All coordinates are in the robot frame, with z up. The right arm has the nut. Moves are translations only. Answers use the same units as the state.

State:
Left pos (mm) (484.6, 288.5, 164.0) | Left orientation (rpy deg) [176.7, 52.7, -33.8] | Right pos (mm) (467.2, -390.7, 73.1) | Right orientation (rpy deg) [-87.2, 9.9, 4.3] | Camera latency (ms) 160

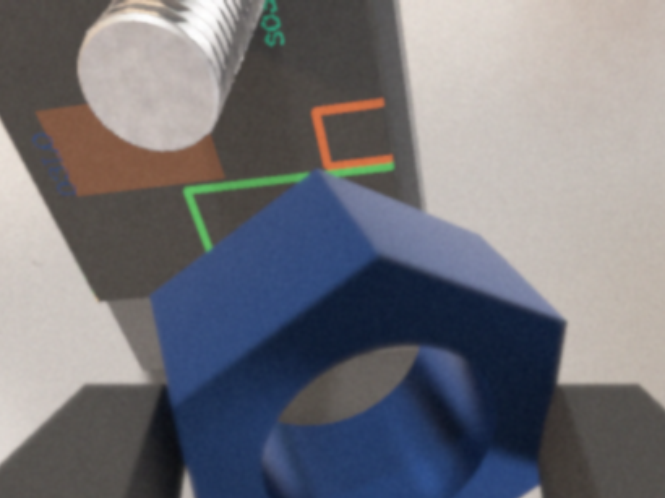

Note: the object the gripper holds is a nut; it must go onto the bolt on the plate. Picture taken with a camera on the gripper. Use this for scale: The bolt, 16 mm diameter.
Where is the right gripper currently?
(467.2, -390.7, 73.1)

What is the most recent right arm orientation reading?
[-87.2, 9.9, 4.3]

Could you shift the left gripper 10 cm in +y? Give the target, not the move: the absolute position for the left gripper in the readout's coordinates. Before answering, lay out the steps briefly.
Now at (484.6, 288.5, 164.0)
Move by (0.0, 100.0, 0.0)
x: 484.6 + 0.0 = 484.6
y: 288.5 + 100.0 = 388.5
z: 164.0 + 0.0 = 164.0
=> (484.6, 388.5, 164.0)
